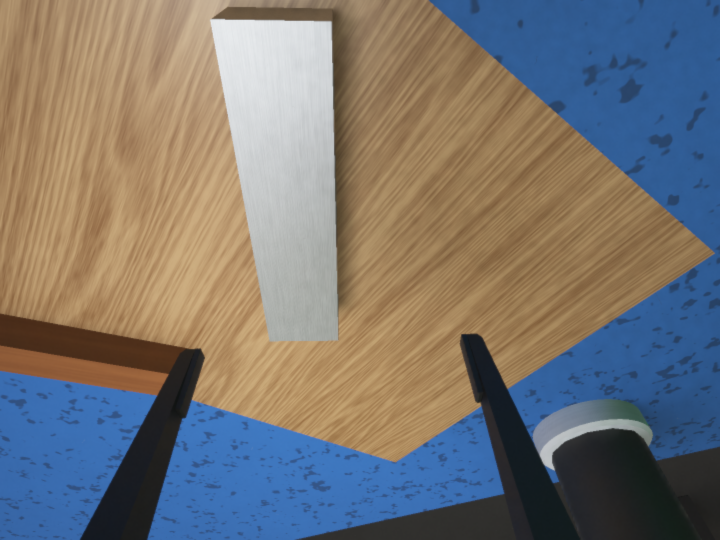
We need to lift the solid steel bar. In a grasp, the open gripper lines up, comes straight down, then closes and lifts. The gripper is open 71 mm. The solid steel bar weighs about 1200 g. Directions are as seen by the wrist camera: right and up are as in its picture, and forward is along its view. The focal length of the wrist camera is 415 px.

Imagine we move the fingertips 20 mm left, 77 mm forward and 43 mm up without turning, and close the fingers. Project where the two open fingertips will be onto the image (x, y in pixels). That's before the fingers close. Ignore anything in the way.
(221, 226) and (375, 217)

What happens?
It's held firmly, and lifts cleanly.

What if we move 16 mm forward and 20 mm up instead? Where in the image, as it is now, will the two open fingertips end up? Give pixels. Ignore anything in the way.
(222, 278) and (447, 265)

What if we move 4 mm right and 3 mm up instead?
(217, 342) and (474, 328)

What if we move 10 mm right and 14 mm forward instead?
(253, 343) and (482, 330)

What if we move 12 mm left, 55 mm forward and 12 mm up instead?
(225, 295) and (398, 285)

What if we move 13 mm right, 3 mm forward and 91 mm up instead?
(252, 30) and (502, 15)

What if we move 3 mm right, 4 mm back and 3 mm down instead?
(208, 367) and (473, 353)

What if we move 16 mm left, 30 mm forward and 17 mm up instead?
(188, 286) and (392, 275)

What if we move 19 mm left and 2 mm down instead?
(135, 359) and (391, 345)
